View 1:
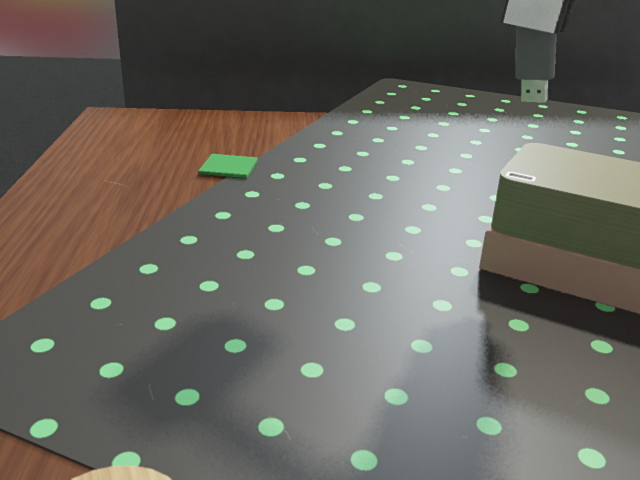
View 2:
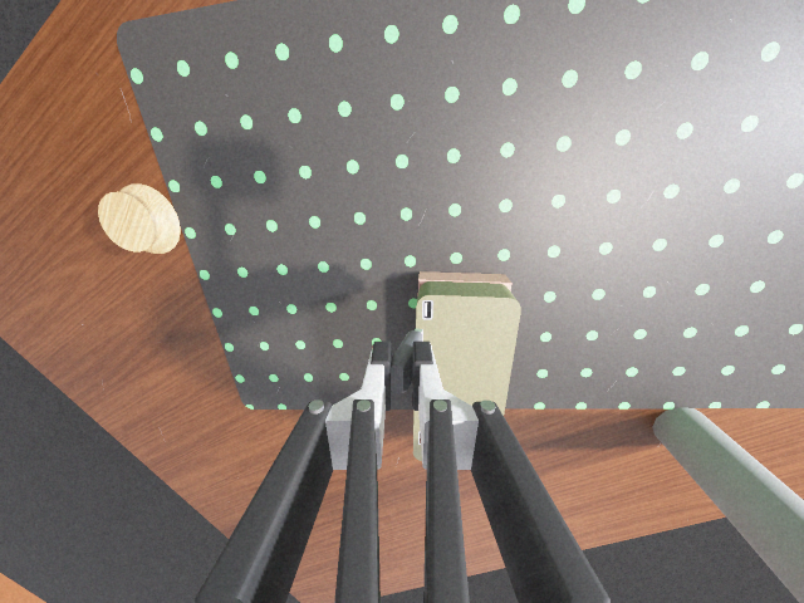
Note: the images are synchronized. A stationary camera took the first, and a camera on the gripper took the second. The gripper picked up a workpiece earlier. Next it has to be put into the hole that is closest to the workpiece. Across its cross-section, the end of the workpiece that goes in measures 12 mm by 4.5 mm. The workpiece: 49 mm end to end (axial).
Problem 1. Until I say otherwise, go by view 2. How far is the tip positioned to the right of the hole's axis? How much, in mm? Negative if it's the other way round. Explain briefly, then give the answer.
Tip at (419, 338), hole at (427, 310)
Gap along the axis ≈ 42.5 mm
Pushed straight in, it lands at (421, 309)
Its miss has a component of 5.7 px left
Scale that way ≈ 1.42 px/mm
Offset = 5.7 / 1.42 = 4.0 mm
So: -4.0

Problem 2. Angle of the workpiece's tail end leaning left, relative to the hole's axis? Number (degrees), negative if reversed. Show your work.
Tip at (419, 338)
30 mm back along its center line: (407, 360)
If it were straight, that would be at (416, 368)
The difference has a component of 9.5 px left
At about 2.08 px/mm, that's 9.5 / 2.08 = 4.6 mm
Its tail end leans asin(4.6 / 30) = 9° that way, so its tip points right
So: 9

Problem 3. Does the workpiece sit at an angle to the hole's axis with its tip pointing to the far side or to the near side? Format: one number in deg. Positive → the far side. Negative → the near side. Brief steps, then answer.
Tip at (419, 338)
30 mm back along its center line: (407, 360)
If it were straight, that would be at (416, 368)
The difference has a component of 6.3 px to the near side
At about 1.77 px/mm, that's 6.3 / 1.77 = 3.6 mm
Its tail end leans asin(3.6 / 30) = 7° that way, so its tip points to the far side
So: 7

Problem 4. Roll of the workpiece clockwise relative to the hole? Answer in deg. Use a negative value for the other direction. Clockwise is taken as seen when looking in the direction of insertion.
0
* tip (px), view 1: (534, 100)
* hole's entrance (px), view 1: (520, 176)
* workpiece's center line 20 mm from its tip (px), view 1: (535, 61)
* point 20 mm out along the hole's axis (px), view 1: (527, 141)
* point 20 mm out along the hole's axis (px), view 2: (426, 322)
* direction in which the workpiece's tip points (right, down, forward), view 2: [0.24, -0.23, 0.94]
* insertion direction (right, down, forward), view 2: [0.10, -0.36, 0.93]
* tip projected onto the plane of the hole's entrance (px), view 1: (518, 178)
